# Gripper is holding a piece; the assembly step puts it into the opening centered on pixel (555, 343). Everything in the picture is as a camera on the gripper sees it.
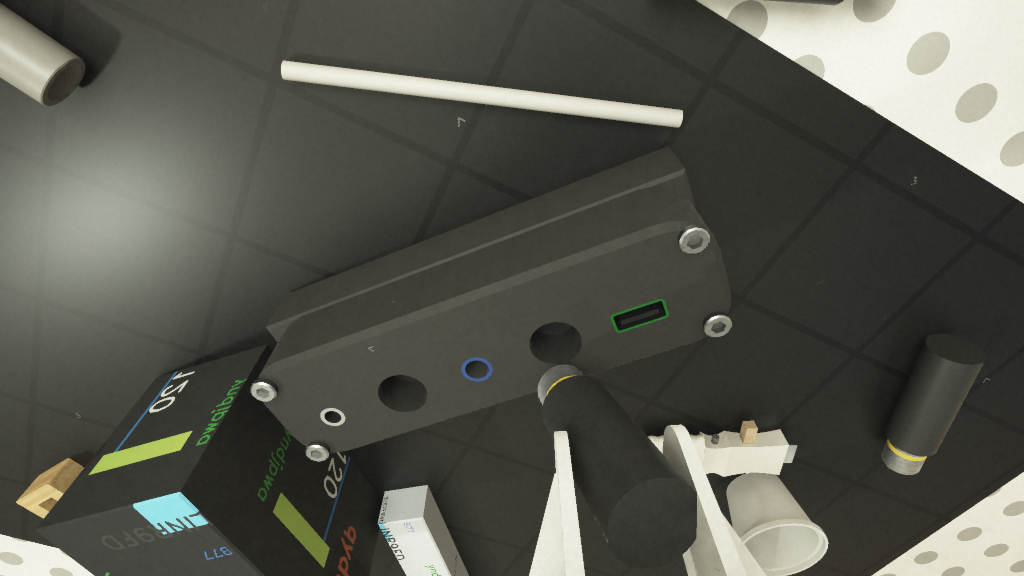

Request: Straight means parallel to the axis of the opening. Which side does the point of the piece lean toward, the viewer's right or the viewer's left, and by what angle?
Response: The viewer's left, 13°

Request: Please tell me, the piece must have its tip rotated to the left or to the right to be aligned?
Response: To the right.

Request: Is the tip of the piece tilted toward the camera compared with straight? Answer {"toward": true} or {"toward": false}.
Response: {"toward": false}

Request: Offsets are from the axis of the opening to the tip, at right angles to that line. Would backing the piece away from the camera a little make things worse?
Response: Yes

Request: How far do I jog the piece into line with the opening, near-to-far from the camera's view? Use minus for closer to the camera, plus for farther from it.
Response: -10.5 mm

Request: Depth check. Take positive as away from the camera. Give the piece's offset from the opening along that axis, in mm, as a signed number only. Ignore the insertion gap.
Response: +10.5
